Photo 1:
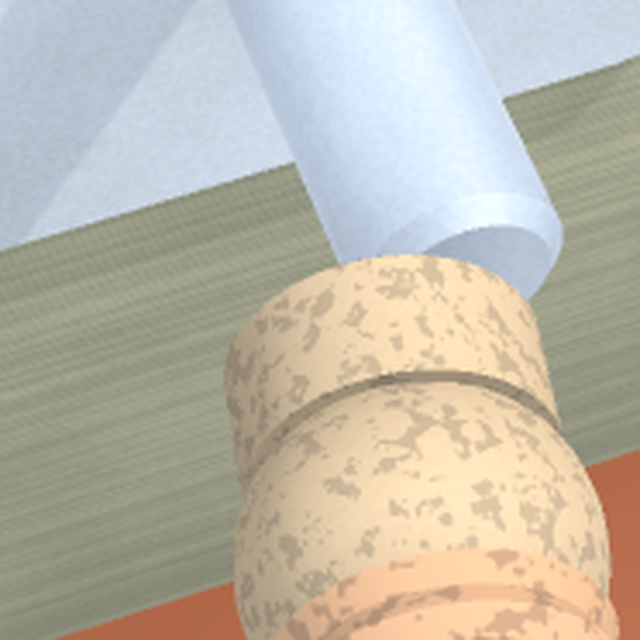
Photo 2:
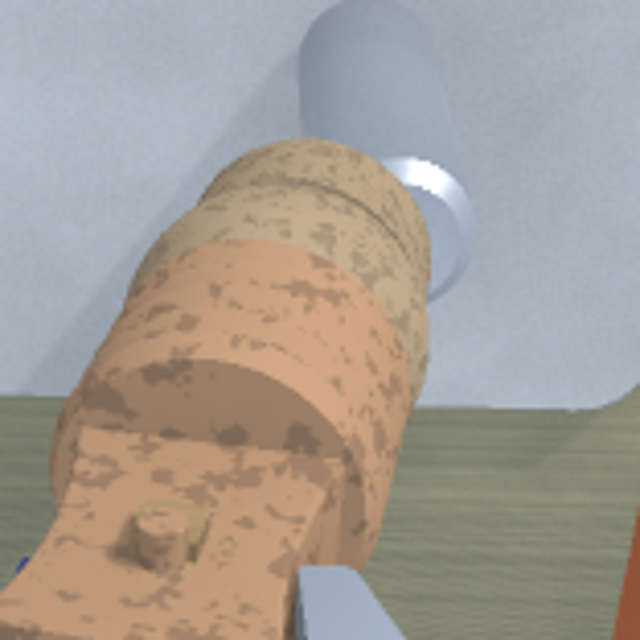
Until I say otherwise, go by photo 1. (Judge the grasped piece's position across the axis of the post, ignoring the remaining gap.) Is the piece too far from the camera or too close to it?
Too close to the camera, by 2.6 mm.

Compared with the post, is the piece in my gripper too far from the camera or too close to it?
It's too close to the camera.

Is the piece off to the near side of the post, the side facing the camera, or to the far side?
near

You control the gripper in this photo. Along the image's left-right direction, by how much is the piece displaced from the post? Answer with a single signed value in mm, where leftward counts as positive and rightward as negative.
+9.4 mm

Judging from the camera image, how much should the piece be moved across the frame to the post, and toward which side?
9.4 mm toward the right

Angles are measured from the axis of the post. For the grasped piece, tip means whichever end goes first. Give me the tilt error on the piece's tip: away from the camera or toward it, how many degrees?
Away from the camera, 5°

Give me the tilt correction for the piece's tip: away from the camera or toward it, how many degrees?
Toward the camera, 5°

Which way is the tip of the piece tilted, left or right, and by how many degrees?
Right, 10 degrees

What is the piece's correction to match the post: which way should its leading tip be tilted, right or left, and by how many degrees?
Left, 10 degrees

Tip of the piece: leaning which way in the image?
Right
